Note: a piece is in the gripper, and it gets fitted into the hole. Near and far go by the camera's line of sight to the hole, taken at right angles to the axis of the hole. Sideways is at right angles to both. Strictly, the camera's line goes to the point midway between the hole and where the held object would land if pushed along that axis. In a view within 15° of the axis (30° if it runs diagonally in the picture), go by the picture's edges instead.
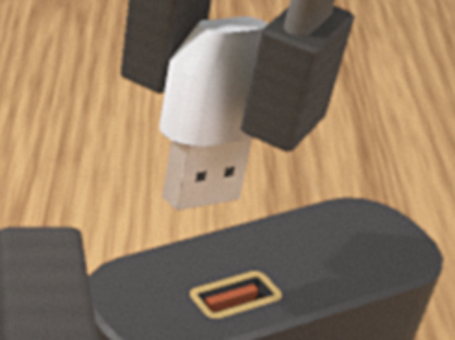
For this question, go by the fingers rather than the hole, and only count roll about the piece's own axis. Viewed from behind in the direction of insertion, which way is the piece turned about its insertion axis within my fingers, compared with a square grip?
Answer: Clockwise
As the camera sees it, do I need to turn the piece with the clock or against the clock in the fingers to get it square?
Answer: against
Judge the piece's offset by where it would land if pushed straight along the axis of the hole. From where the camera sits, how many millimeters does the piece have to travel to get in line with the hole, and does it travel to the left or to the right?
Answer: 8.6 mm, to the right
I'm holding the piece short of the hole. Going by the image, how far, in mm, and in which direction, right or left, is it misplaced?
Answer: 8.6 mm, left
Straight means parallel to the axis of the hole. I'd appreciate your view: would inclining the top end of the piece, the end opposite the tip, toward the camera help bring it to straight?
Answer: Yes
